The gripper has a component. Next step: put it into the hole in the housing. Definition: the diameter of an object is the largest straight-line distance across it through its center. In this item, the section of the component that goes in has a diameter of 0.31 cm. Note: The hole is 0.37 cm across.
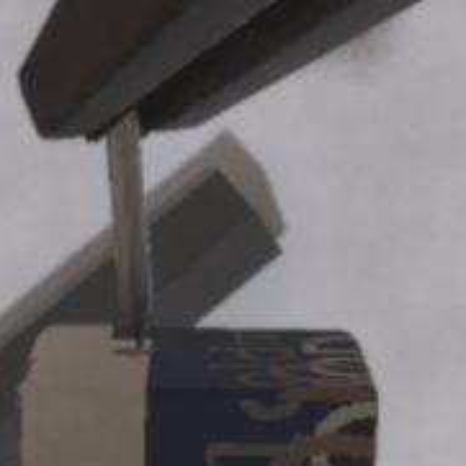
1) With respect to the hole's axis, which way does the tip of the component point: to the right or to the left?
Right

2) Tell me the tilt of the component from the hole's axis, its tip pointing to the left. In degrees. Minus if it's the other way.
-5

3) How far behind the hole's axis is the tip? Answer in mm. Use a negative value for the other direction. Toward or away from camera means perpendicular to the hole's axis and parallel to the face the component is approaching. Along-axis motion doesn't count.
+1

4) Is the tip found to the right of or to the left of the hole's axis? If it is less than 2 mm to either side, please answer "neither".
neither

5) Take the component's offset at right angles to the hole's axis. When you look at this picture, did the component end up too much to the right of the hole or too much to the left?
right
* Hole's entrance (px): (132, 351)
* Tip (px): (139, 347)
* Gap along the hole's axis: 0 mm
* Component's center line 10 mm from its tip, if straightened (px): (140, 237)
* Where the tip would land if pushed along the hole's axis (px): (139, 349)
